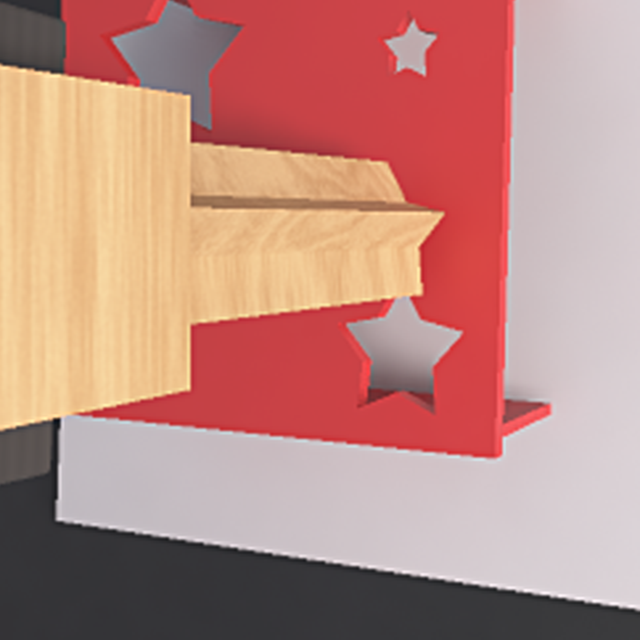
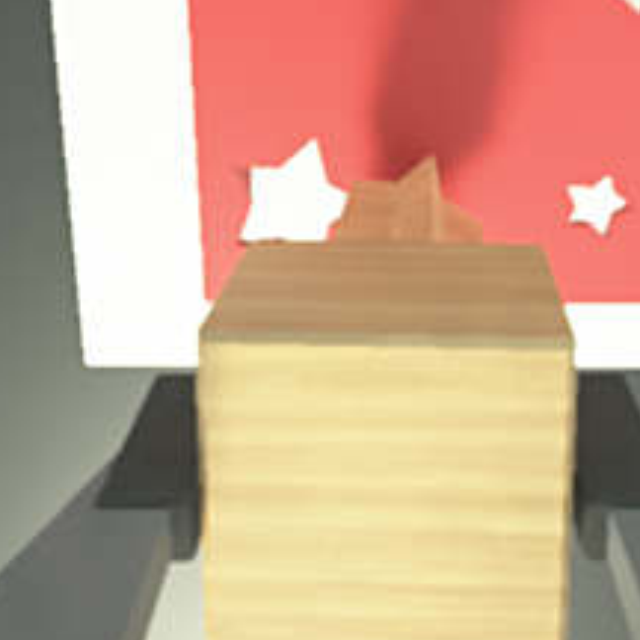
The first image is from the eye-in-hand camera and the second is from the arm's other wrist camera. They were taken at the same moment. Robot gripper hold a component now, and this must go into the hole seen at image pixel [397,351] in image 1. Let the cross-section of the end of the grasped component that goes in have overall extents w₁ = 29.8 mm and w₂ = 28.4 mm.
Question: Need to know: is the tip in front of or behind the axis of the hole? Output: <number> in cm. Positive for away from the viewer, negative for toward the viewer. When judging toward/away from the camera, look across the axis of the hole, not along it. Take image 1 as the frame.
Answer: -0.3
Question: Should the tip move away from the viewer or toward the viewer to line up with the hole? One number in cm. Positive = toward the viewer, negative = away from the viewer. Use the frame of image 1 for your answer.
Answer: -0.3
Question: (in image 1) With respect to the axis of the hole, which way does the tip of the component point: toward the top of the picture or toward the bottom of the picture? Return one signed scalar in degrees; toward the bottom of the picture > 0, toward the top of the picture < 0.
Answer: -2
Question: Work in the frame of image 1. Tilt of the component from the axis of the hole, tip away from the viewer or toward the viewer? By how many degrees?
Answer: Toward, 6°
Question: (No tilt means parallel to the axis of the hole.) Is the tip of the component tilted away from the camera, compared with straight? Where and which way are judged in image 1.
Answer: No
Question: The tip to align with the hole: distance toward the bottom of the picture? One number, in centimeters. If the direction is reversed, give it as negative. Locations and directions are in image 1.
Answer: 2.6
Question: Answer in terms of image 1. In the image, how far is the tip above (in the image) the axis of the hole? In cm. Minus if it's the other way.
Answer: 2.6
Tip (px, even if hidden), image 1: [389, 234]
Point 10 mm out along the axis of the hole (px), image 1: [375, 355]
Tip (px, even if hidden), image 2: [409, 218]
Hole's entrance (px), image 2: [293, 206]
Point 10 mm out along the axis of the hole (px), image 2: [288, 224]
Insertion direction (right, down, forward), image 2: [0.00, -0.27, 0.96]
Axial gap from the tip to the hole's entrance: 0.6 cm
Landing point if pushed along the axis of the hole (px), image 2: [409, 208]
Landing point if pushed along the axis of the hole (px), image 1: [402, 235]
